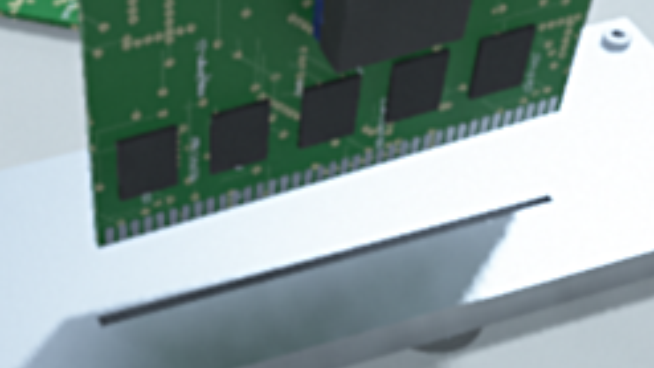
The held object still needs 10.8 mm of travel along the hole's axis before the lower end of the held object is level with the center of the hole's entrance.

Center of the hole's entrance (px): [335, 257]
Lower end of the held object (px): [334, 175]
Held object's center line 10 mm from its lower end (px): [340, 128]
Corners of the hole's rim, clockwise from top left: [102, 314], [543, 194], [550, 203], [108, 325]
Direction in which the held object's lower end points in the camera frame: [0.00, 0.55, 0.83]
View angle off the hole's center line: 46 degrees
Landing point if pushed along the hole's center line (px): [328, 227]
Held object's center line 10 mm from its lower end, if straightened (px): [341, 124]
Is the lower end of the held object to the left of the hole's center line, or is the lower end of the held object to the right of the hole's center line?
Left
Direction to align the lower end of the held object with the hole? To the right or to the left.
Right
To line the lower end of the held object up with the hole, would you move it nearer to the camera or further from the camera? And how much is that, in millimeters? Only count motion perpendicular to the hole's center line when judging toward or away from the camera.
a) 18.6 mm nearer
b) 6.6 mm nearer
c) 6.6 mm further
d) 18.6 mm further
b
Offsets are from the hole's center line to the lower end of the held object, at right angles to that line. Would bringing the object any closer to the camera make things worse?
No
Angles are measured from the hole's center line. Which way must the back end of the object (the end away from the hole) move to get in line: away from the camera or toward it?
Away from the camera
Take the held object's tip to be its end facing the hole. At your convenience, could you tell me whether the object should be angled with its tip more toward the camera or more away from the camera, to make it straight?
Toward
